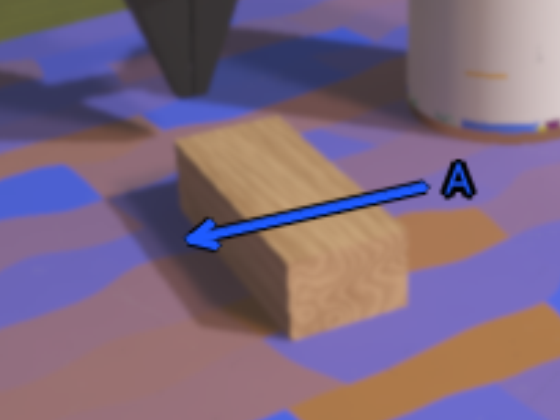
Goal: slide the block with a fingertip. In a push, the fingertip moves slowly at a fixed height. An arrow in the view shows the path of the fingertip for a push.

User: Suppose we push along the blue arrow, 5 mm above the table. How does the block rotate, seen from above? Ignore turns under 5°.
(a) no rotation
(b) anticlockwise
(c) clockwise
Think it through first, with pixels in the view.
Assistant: The push goes from (423, 187) to (191, 239).
In the view, it goes mostly left.
The center of mass is at (284, 218). Projected to the push's height, it's at (285, 241).
The push's line passes above the center of mass.
Pushing left, above the center of mass, turns it counterclockwise.
Answer: b
